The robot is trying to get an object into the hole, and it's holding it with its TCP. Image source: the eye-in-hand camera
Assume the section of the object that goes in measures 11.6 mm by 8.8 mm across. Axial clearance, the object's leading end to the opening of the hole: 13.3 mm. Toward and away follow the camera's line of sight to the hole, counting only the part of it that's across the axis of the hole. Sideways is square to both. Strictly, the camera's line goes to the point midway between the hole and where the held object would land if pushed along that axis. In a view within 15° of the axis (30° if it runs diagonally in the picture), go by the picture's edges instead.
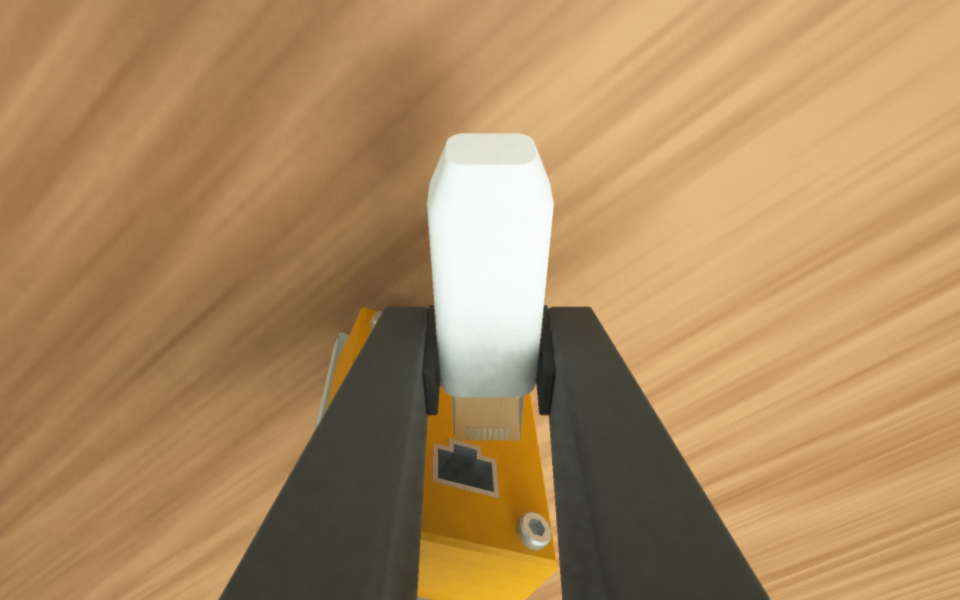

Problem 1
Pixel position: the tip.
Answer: [487, 425]

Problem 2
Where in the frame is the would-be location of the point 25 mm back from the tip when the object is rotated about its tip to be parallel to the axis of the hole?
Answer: [558, 329]

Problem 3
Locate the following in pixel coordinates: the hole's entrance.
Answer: [465, 470]

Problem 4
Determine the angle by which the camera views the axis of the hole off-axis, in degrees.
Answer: 44

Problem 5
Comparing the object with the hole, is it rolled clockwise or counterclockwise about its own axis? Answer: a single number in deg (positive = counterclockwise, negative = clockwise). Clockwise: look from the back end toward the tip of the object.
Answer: -2

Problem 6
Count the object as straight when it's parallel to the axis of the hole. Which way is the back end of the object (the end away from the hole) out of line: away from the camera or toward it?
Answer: Toward it

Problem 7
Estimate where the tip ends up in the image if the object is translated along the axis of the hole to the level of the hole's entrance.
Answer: [456, 467]

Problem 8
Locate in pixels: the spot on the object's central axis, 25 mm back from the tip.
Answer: [488, 327]

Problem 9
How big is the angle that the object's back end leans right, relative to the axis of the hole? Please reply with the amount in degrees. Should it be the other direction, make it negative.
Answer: -20

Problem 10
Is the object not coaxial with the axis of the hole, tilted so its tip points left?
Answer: no

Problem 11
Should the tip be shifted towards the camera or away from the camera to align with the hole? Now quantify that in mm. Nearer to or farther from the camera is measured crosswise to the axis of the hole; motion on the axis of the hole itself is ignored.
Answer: 1.0 mm away

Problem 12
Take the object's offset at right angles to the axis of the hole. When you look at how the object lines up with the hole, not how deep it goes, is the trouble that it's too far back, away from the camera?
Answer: No
